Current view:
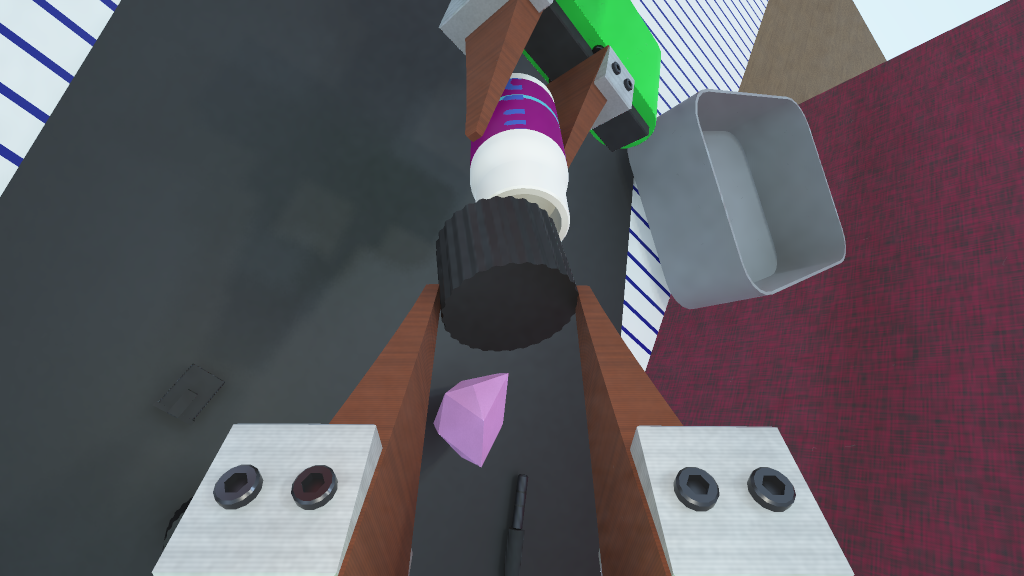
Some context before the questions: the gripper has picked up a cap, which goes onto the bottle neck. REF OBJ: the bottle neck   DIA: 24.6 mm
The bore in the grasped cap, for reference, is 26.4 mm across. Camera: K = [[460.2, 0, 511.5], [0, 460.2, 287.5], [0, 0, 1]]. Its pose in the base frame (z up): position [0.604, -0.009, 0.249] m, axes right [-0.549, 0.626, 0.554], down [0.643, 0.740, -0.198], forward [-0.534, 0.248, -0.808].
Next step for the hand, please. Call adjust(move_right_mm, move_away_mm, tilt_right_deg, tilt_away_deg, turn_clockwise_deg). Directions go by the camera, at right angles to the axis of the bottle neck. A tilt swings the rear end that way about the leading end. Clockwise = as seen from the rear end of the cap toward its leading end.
adjust(6.6, 0.8, -7, 0, 0)

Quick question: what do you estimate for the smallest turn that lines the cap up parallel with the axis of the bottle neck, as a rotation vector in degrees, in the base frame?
[0, 5, -6]

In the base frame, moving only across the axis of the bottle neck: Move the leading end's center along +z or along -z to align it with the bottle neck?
+z

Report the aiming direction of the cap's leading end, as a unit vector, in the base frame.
[-0.73, -0.49, -0.47]
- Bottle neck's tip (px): (522, 225)
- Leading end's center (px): (497, 245)
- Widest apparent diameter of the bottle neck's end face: 91 px
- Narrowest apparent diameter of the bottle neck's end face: 70 px
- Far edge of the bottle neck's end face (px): (523, 258)
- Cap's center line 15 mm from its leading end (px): (506, 291)
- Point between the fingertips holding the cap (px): (507, 291)
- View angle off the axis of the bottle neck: 41 deg
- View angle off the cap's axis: 44 deg
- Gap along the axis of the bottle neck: 0.0078 m
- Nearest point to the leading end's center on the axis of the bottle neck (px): (524, 246)
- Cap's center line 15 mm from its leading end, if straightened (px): (498, 291)
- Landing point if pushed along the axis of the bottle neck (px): (497, 224)
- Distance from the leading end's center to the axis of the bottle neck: 0.0066 m
